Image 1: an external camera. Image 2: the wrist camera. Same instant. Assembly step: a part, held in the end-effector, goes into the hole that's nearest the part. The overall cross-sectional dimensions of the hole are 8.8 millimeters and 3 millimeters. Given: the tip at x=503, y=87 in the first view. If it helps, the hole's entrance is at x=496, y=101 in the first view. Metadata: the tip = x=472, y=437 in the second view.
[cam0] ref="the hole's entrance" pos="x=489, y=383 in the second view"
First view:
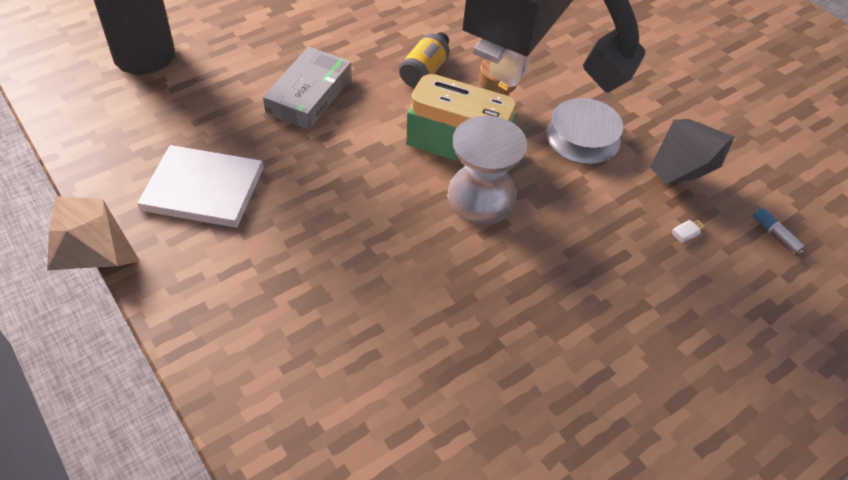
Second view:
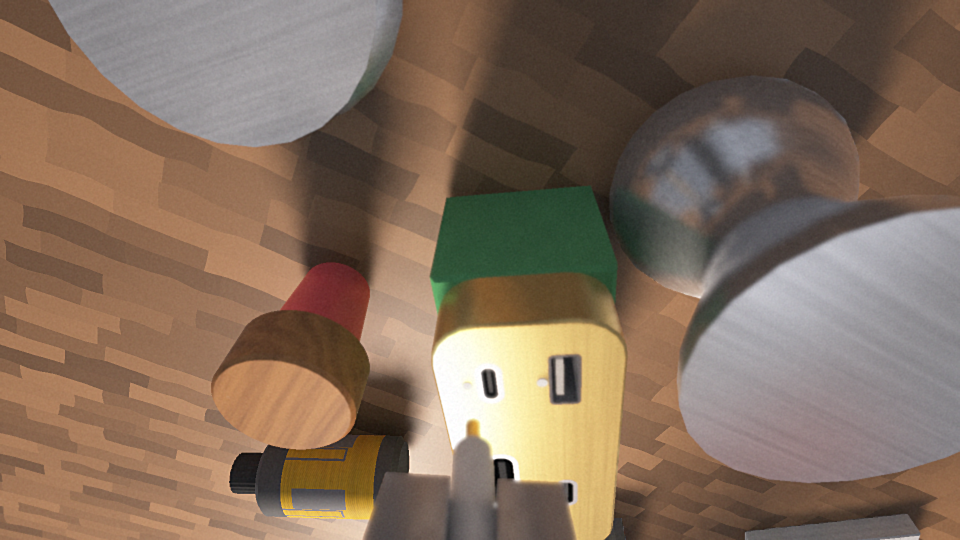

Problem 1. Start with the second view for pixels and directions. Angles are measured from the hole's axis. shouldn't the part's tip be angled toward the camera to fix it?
yes
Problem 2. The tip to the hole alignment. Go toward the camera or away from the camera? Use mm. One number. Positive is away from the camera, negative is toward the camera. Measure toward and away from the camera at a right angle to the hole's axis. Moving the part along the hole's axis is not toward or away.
+2.3
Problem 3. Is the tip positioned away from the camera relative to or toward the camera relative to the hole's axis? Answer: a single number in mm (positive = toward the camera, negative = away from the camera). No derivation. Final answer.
+2.3
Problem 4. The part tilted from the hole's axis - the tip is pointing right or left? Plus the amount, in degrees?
Left, 2.4°
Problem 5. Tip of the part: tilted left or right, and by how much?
Left by 2.4°
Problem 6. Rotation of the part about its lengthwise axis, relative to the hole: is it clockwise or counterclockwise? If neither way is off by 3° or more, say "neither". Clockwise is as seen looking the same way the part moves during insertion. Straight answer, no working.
Clockwise
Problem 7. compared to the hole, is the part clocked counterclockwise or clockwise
clockwise
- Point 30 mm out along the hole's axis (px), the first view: x=501, y=71
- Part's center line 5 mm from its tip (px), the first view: x=505, y=83
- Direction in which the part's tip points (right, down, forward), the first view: [-0.21, 0.48, 0.85]
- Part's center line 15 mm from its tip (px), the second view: x=471, y=513
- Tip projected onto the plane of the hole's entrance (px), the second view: x=476, y=374
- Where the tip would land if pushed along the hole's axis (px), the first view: x=500, y=100
